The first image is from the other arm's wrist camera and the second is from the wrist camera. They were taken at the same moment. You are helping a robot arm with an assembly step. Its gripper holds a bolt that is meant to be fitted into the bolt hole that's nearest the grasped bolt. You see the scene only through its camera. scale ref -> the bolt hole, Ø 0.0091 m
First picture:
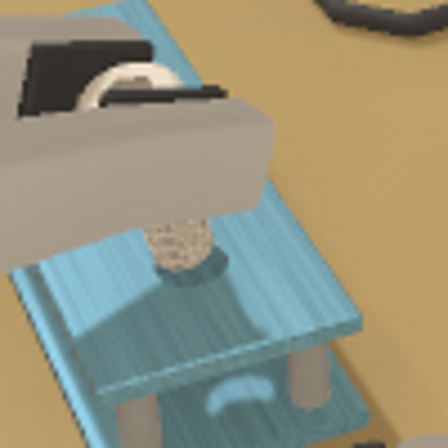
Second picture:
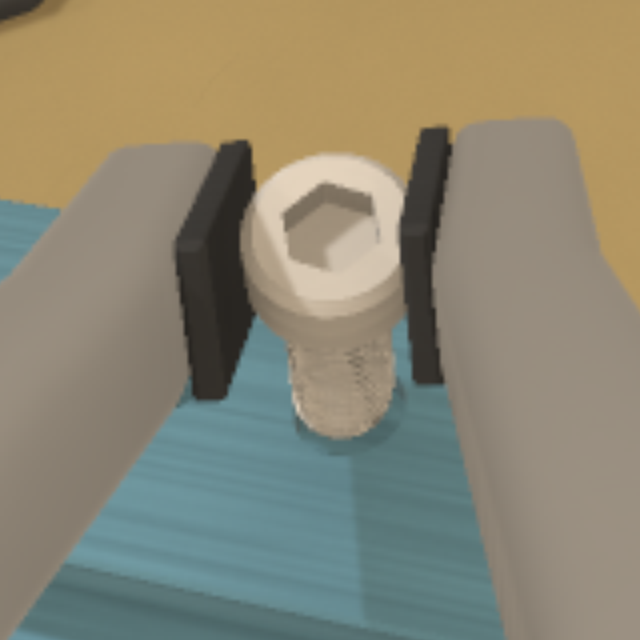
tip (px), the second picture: [343, 392]
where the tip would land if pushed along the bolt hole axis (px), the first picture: [185, 267]
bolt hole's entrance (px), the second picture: [350, 408]
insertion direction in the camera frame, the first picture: [0.03, 0.85, 0.53]
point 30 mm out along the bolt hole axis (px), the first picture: [167, 55]
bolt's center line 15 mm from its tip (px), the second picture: [337, 307]
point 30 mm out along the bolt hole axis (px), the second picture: [291, 139]
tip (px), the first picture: [182, 246]
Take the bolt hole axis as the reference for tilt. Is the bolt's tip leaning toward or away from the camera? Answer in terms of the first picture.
It's leaning away from the camera.
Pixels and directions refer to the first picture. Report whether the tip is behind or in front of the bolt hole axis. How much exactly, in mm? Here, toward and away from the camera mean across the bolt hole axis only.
0.5 mm in front
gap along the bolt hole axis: 3.2 mm
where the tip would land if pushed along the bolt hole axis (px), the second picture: [349, 417]
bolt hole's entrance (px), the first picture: [191, 264]
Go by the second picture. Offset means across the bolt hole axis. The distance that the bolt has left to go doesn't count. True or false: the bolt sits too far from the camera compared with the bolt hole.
False
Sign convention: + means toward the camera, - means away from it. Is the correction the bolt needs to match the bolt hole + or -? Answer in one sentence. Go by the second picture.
The correction is -.
